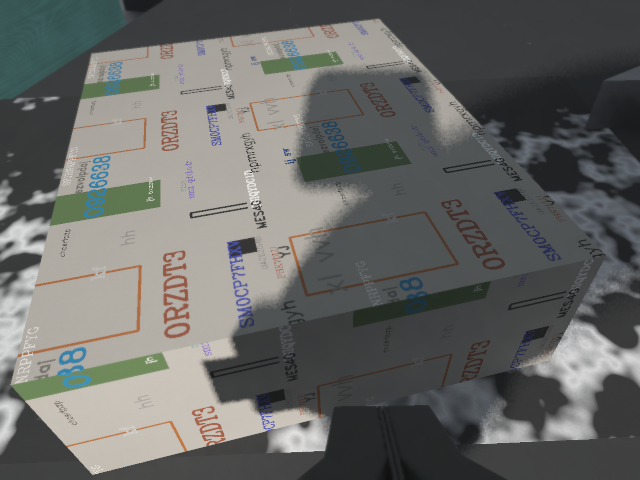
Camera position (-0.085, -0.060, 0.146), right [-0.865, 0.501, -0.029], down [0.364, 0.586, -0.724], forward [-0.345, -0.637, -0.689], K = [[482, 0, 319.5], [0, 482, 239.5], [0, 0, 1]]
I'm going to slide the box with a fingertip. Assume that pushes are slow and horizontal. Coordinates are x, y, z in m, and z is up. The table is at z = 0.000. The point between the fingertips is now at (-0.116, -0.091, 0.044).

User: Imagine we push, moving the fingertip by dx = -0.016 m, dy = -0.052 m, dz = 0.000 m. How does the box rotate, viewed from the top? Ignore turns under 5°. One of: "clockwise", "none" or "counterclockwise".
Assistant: none

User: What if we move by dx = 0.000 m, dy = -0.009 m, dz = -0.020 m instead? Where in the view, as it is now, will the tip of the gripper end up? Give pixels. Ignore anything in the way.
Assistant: (355, 452)

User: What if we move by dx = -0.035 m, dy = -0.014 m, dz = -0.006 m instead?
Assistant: (458, 344)

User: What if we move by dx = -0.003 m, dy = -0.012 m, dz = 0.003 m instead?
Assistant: (361, 390)

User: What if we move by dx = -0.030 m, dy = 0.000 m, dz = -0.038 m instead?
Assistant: (459, 453)

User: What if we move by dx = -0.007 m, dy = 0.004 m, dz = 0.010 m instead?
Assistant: (427, 424)

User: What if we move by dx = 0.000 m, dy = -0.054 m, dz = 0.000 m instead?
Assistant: (270, 284)
